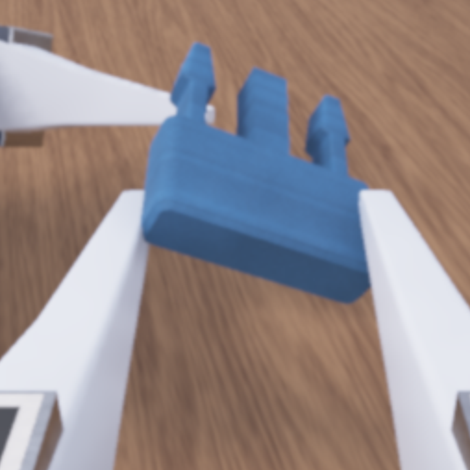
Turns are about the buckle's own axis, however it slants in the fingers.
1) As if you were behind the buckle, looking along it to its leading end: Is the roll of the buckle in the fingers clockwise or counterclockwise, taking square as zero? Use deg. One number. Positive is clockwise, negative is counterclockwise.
+26
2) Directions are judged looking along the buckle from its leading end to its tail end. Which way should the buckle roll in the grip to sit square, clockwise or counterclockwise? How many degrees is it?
26 degrees clockwise
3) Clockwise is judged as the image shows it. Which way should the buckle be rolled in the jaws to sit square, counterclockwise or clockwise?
Counterclockwise
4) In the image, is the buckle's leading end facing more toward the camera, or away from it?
Away
